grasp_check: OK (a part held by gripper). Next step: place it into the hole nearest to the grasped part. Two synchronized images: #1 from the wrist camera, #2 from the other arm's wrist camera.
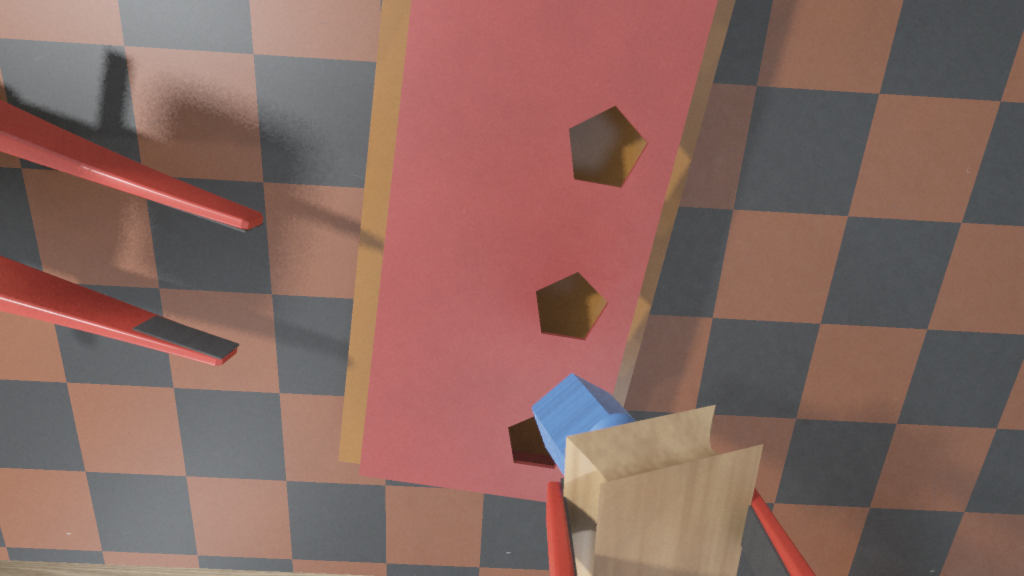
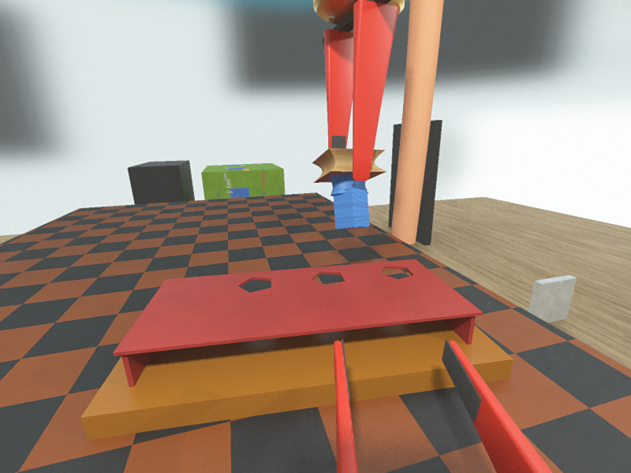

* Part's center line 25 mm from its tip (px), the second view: [349, 197]
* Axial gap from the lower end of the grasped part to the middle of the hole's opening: 42.9 mm
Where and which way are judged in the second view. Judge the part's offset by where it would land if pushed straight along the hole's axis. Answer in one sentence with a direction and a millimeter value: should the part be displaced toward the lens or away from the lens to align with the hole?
It should be displaced 3.5 mm toward the lens.
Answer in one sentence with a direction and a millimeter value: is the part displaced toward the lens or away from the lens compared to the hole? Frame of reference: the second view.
It is displaced 3.5 mm away from the lens.
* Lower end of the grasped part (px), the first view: [569, 410]
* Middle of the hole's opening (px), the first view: [569, 308]
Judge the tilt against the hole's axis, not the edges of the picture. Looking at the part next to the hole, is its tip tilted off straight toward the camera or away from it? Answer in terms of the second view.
Its tip is tilted off toward the camera.
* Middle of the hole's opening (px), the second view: [328, 277]
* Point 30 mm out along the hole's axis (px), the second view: [328, 244]
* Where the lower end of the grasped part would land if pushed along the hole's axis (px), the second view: [351, 276]
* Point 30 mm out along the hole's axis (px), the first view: [580, 339]
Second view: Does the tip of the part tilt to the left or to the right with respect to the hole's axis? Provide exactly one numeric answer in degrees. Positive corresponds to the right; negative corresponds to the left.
+4
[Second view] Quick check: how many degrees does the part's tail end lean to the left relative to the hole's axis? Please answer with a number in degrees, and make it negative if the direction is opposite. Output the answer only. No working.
+4
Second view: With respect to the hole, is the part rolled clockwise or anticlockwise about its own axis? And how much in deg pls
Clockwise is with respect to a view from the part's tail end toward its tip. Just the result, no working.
10 degrees anticlockwise
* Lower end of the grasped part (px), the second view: [352, 228]
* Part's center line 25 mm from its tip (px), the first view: [605, 457]
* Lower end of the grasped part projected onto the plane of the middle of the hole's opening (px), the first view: [556, 353]
